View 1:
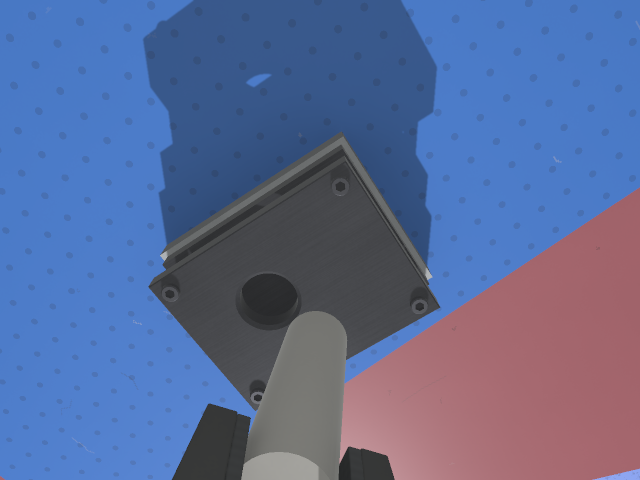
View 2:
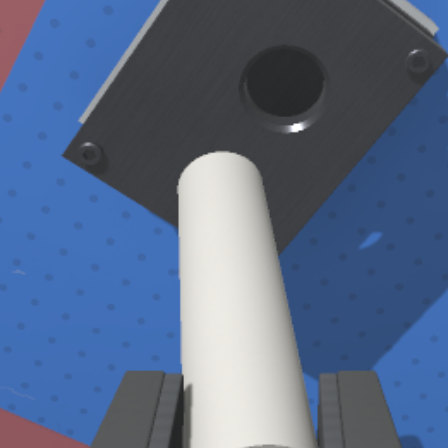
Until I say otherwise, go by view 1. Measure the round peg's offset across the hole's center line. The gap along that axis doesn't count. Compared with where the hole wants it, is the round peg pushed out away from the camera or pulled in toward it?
Pulled in
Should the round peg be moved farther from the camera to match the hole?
Yes
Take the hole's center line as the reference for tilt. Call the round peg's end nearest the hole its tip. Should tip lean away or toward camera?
toward
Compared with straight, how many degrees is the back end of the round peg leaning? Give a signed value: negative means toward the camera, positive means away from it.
-10°
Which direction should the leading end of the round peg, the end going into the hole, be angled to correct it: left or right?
left
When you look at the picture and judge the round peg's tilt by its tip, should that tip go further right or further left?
The tip should go further left.
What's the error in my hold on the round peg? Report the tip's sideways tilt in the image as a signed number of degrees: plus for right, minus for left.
6°
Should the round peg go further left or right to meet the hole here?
left
